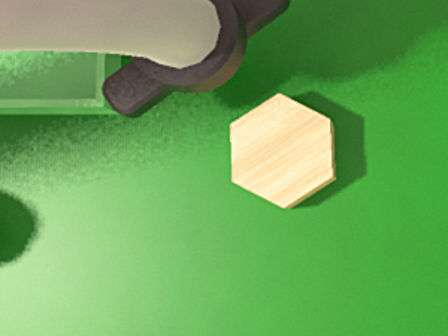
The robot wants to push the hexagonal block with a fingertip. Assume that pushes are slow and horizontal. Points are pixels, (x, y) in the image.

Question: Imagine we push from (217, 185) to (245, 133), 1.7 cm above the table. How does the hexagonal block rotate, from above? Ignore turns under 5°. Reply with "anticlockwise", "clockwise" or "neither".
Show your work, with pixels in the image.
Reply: In the image, it goes mostly up.
The center of mass is at (283, 152).
The push's line passes left of the center of mass.
Pushing up, left of the center of mass, turns it clockwise.
Answer: clockwise
